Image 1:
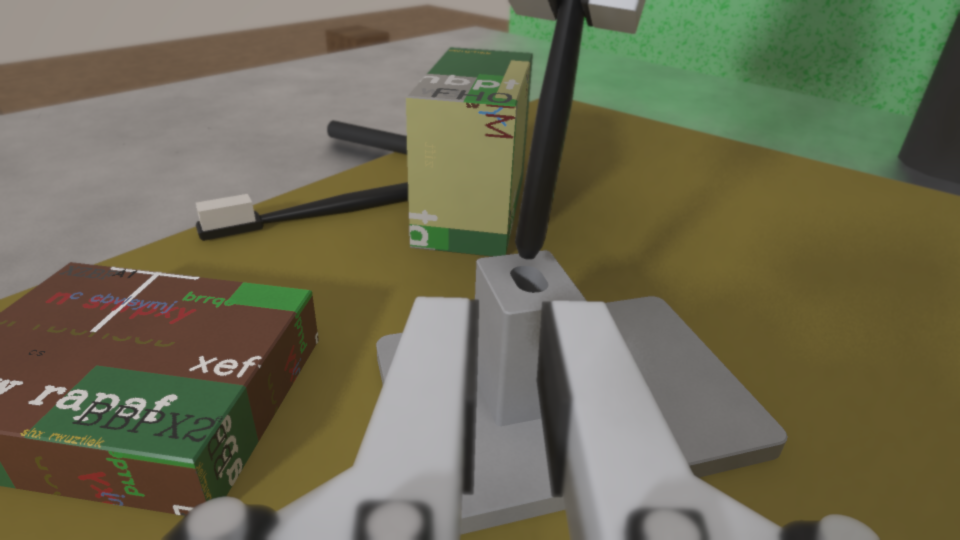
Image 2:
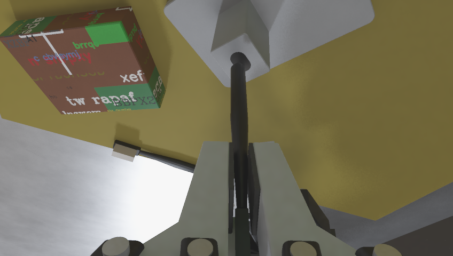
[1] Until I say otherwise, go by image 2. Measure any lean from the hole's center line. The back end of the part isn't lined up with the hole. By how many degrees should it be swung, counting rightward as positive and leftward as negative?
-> -4°
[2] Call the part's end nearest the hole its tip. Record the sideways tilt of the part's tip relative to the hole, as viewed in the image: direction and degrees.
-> Left, 4°
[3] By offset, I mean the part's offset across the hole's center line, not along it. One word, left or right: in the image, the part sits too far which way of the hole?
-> left
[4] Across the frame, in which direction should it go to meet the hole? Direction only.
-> right
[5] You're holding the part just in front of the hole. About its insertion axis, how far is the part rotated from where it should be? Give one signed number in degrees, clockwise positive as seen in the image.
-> +30°
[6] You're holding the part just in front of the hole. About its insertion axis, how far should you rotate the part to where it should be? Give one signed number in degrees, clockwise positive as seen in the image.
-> -30°
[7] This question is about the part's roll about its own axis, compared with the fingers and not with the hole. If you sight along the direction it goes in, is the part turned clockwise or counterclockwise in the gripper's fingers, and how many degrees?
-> Counterclockwise, 5 degrees
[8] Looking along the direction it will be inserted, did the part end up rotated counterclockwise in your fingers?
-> Yes
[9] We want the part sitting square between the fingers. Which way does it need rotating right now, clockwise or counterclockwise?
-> It needs rotating clockwise, by 5°.
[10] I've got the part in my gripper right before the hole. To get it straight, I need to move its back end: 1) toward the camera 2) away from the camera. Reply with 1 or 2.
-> 2
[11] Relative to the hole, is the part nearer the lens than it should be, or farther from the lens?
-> Nearer
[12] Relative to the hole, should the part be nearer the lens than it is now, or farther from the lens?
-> Farther
